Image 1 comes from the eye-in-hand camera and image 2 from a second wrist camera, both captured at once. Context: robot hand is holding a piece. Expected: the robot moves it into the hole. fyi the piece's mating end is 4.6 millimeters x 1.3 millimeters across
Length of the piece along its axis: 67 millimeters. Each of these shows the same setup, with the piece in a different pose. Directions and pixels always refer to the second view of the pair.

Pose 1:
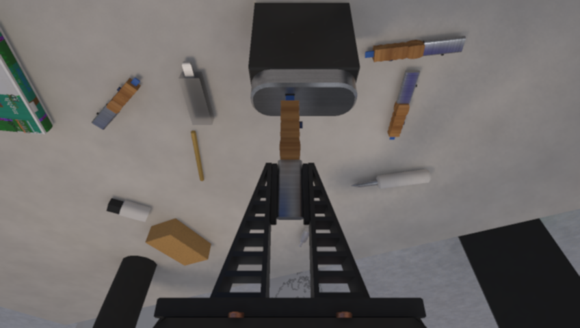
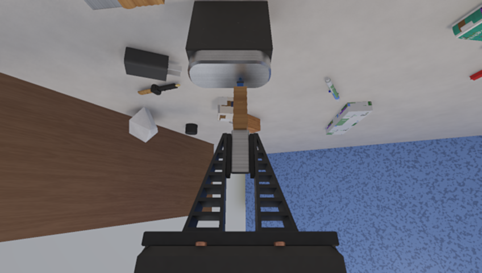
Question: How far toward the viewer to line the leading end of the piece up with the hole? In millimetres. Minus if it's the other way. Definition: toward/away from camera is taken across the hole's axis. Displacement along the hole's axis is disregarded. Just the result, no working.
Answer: 0.0
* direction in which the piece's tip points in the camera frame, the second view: [0.00, -0.87, 0.50]

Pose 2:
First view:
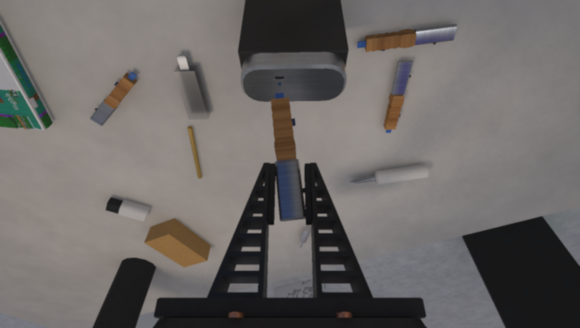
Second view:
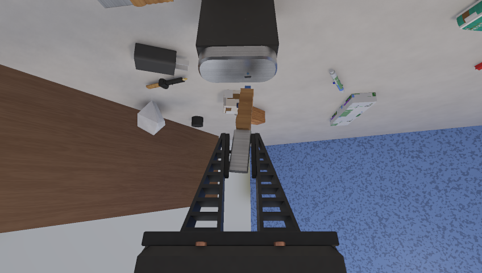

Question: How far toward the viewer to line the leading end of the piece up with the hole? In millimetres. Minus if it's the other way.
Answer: -1.6
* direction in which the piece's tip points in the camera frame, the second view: [0.10, -0.84, 0.54]

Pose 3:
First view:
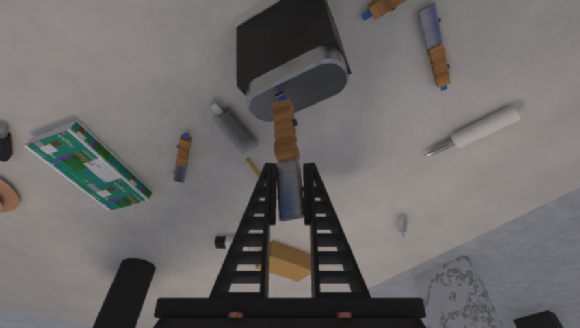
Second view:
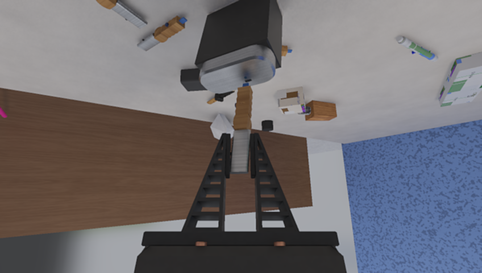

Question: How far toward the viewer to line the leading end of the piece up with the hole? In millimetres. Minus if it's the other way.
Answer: 0.4
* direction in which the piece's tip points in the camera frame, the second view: [0.07, -0.87, 0.49]

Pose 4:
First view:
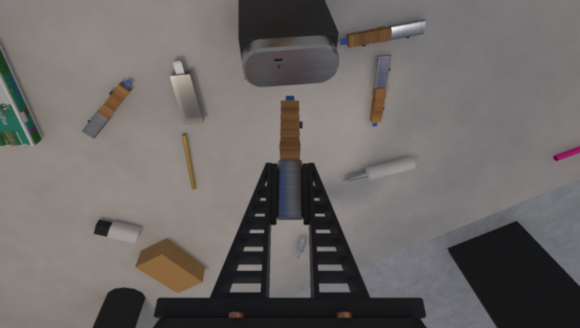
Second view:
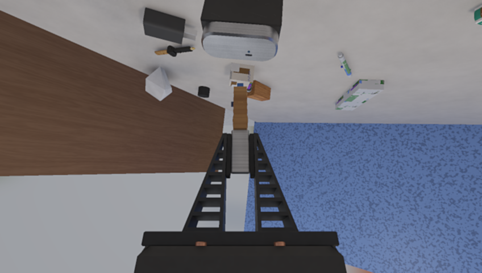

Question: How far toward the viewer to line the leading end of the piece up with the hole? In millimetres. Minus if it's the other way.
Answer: -3.4
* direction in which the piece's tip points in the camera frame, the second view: [0.00, -0.87, 0.50]
